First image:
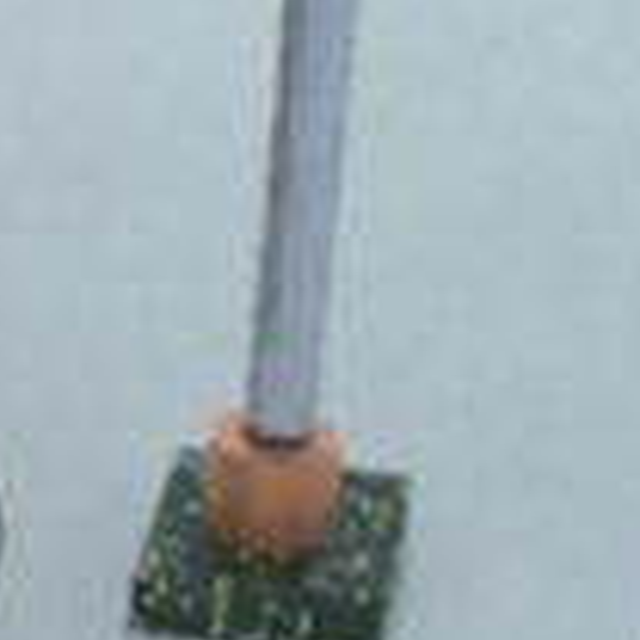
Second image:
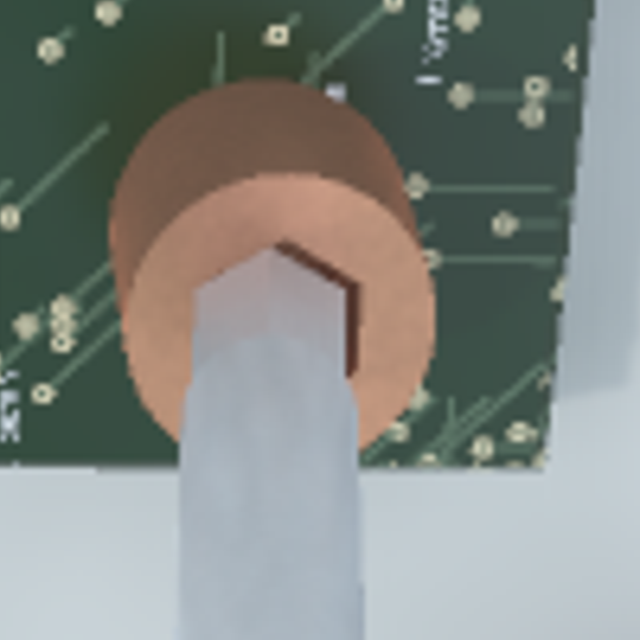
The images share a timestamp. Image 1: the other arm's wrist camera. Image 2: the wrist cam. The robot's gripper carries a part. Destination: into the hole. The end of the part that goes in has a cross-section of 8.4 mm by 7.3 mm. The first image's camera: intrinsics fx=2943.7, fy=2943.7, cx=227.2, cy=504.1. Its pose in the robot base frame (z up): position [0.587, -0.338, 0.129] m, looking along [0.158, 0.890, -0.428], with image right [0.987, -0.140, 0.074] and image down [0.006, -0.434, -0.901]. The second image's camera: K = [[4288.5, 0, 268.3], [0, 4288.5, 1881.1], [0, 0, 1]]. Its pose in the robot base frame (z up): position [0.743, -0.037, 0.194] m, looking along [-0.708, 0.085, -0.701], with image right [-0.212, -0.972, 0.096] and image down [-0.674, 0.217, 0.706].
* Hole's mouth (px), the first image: (275, 435)
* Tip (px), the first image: (279, 429)
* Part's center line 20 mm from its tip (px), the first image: (295, 260)
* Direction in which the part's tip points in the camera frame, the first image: [-0.09, 0.94, 0.34]
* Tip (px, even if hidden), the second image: (269, 326)
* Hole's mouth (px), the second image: (280, 328)
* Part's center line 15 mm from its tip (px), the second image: (269, 470)
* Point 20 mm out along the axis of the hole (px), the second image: (323, 525)
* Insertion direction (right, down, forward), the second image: [-0.10, -0.71, 0.70]
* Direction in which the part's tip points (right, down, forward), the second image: [0.00, -0.71, 0.71]
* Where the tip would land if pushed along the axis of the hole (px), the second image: (268, 322)
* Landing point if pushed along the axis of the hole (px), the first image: (278, 433)
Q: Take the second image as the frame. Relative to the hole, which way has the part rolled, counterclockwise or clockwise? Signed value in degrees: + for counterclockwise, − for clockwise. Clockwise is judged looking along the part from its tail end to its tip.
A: 3
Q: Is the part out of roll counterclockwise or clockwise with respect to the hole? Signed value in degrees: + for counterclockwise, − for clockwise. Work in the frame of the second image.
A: 3
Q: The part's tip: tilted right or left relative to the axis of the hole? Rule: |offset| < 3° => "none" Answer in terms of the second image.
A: Right
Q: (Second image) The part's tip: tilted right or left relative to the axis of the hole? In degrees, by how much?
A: Right, 5°
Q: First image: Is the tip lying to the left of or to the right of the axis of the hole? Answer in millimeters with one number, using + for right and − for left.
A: 0.4
